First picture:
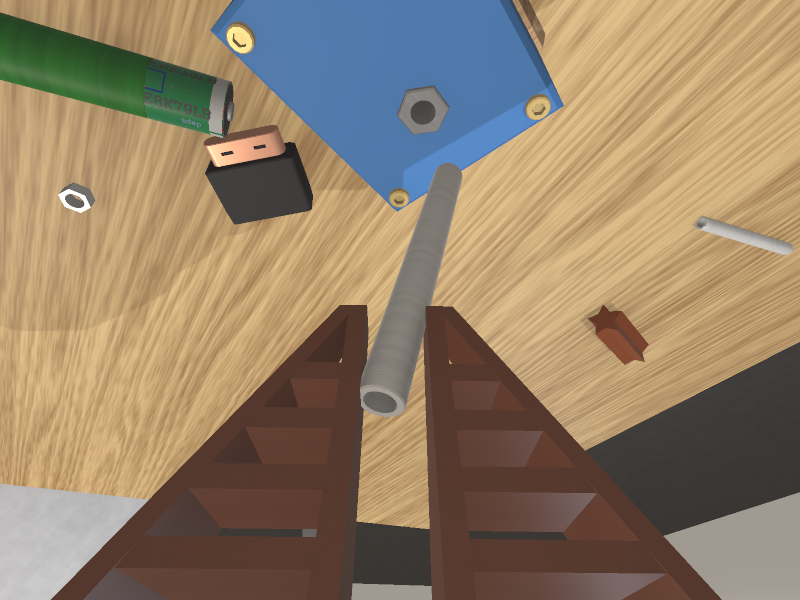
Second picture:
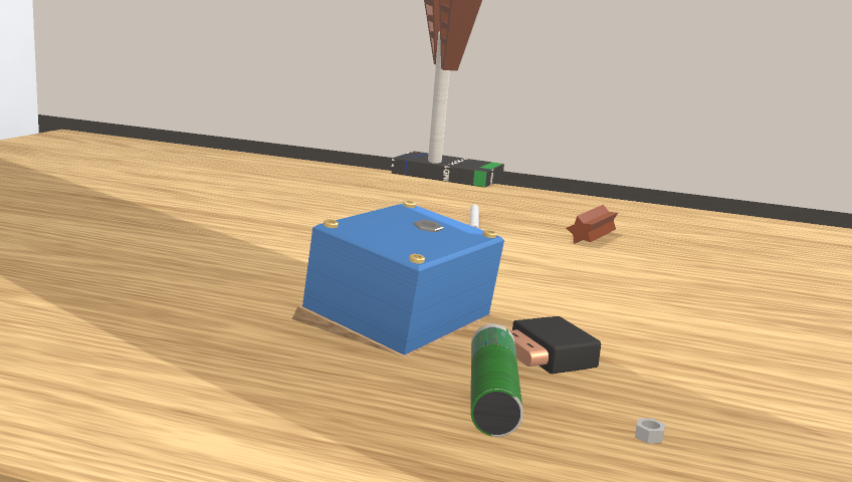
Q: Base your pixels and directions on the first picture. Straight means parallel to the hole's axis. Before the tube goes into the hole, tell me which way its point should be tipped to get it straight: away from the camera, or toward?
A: Toward
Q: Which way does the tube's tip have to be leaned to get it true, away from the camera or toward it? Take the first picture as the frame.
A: Toward
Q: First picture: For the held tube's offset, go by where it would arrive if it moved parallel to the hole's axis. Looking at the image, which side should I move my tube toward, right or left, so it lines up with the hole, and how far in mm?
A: Left, 4.9 mm
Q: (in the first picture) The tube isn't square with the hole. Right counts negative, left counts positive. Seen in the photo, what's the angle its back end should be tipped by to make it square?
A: -11°
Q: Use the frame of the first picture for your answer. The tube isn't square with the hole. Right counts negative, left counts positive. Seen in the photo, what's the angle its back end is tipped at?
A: 11°
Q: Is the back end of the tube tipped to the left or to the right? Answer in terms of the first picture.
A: left
